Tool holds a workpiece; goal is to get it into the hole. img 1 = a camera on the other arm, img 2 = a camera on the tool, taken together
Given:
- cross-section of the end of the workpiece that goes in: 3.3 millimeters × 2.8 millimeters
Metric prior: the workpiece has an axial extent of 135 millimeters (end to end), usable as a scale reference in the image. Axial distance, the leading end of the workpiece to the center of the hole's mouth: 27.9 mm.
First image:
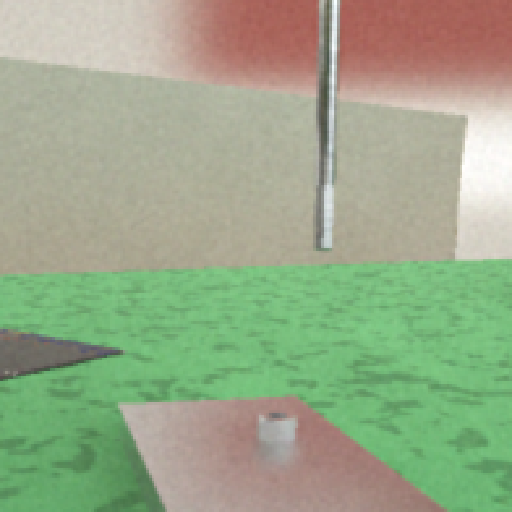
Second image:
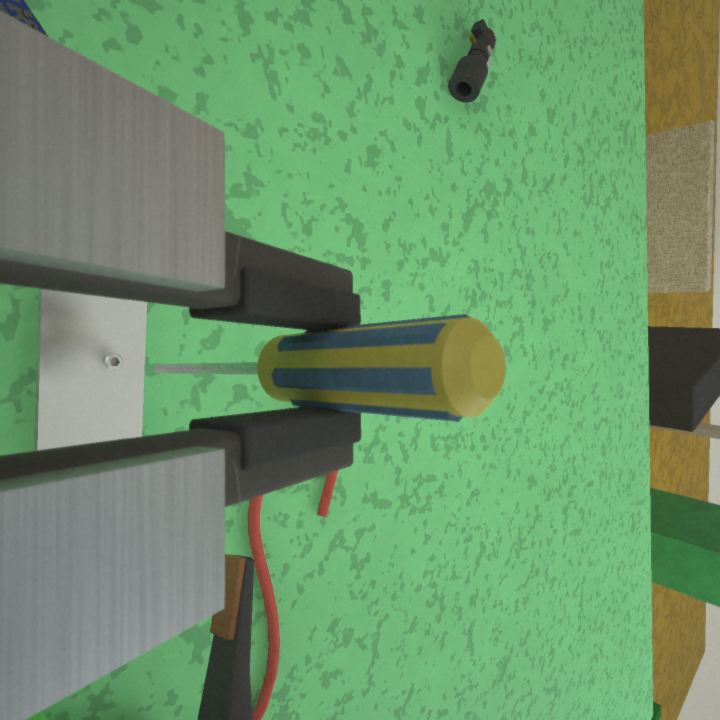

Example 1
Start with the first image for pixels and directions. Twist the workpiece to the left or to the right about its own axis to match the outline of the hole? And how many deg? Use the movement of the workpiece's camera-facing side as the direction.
Can't tell exactly from this view: probably between 32° left and 4° left. A closer look or another angle would help.

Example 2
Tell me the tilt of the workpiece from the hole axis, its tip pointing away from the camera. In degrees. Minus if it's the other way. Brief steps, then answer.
If it were straight, the workpiece would be seen about 86° from end-on
It's seen about 92° from end-on
Its back end leans 92 - 86 = 6° further from the camera, so its tip points nearer to the camera
Answer: -6

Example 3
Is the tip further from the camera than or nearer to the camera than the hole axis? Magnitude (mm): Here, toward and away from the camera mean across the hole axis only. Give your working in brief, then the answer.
The first image: tip at (322, 250), hole at (277, 415)
The second image: tip at (158, 368), hole at (114, 361)
Let g be the gap along the axis, d the offset away from the first image's camera, and s the offset to the right in the first image
s ≈ 6.2 mm
In the first image it looks 27.4 mm out along the axis: 0.96 g + 0.28 d - 0.01 s = 27.4
In the second image it looks -2.0 mm across the axis (down is positive): -1.0 d + 0.06 s = -2.0
Solving: g = 27.9 mm, d = 2.4 mm
Answer: further, 2.4 mm

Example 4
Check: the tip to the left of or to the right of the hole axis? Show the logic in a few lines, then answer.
Tip at (322, 250), hole at (277, 415)
Gap along the axis ≈ 27.9 mm
Pushed straight in, it lands at (313, 413)
Its miss has a component of 36.1 px to the right
Scale that way ≈ 5.8 px/mm
Offset = 36.1 / 5.8 = 6.2 mm
Answer: right
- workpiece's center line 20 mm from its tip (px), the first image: (326, 121)
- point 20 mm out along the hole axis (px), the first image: (282, 298)
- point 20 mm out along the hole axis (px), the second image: (131, 366)
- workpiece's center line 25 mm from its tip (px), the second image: (187, 368)
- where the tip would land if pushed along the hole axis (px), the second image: (132, 362)
